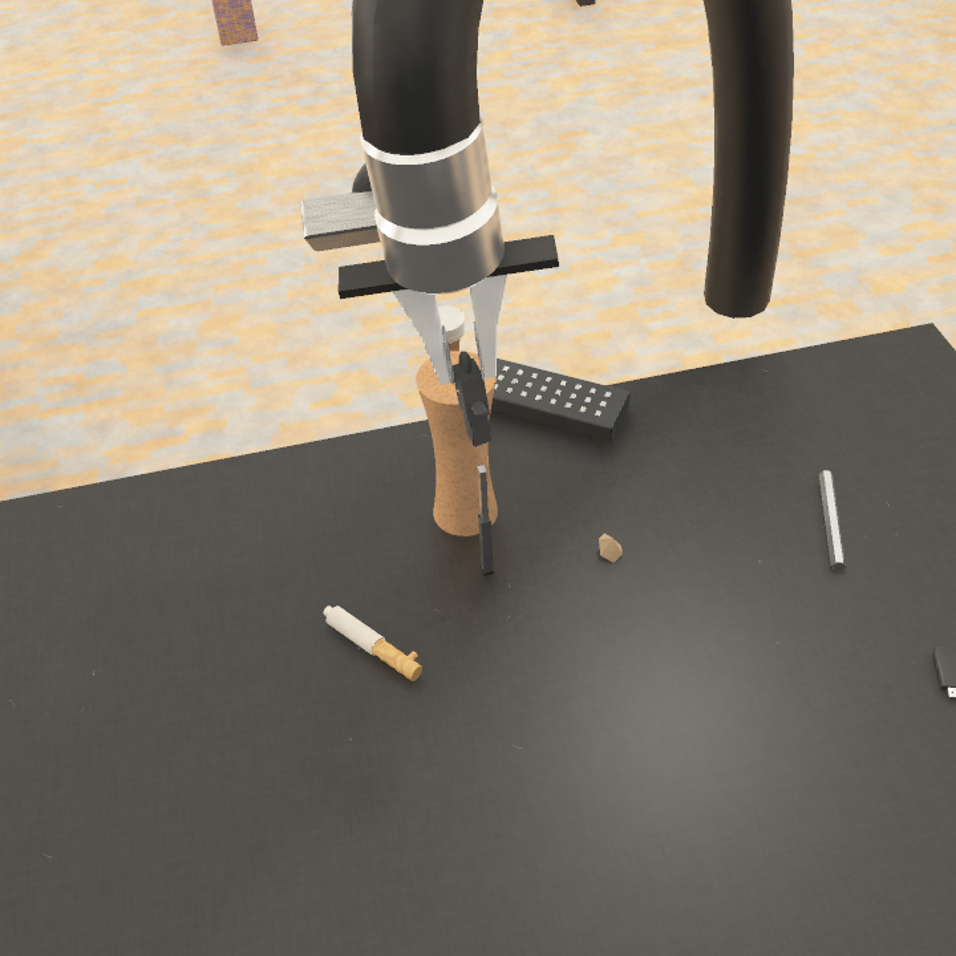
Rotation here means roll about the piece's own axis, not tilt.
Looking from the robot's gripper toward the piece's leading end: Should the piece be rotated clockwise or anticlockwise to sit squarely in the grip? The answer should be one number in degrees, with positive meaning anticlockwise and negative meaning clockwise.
-16.7

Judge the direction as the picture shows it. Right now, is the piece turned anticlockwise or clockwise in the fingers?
Anticlockwise

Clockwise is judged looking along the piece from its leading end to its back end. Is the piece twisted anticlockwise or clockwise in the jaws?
Clockwise
